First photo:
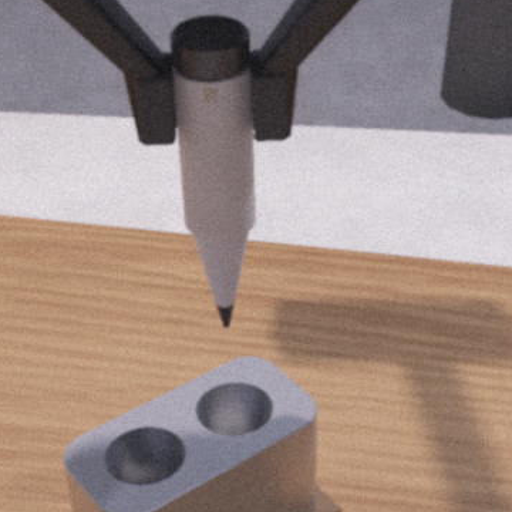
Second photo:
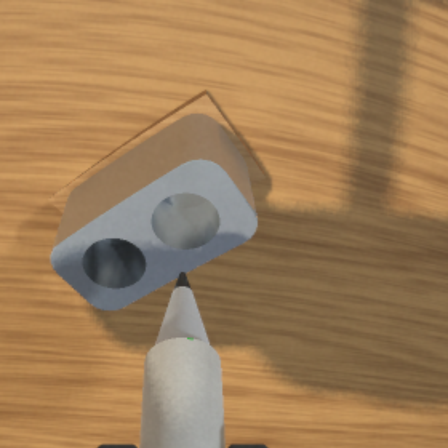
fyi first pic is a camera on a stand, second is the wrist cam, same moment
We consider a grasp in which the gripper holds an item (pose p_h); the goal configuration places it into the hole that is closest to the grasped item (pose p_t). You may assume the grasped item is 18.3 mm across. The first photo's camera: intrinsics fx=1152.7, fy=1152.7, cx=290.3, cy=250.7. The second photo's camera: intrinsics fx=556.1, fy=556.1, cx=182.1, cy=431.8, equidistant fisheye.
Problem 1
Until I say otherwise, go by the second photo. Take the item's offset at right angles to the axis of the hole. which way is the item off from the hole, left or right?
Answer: left
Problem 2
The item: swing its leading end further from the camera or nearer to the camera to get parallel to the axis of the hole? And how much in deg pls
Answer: 0°
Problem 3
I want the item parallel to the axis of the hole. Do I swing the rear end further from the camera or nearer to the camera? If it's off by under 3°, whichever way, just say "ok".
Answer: ok
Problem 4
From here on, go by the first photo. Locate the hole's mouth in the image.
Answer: [234, 408]
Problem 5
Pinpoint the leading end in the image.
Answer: [226, 325]
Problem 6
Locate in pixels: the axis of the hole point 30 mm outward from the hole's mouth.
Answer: [230, 326]
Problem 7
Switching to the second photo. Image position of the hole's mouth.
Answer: [185, 222]
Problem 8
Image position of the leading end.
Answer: [182, 274]
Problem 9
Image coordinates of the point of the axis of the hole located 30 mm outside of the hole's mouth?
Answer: [186, 278]
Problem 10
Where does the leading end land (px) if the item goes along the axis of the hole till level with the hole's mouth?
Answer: [182, 219]
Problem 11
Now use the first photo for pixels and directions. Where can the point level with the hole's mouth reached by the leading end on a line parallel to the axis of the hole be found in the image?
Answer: [230, 405]
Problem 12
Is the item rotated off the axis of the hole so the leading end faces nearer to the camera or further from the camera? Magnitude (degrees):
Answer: 0°
